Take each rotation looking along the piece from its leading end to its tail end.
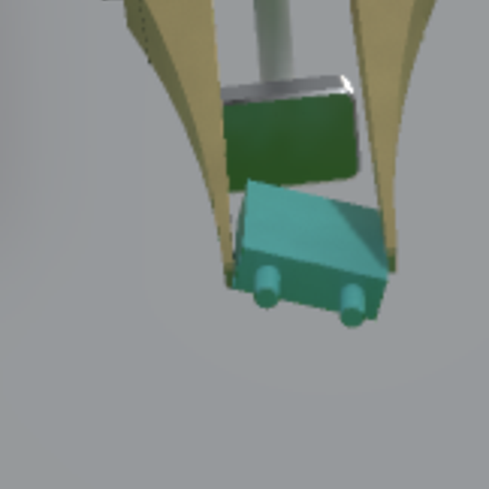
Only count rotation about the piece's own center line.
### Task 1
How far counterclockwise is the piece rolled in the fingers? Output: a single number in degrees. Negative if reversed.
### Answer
-18.1

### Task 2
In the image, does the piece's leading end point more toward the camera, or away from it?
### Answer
Toward
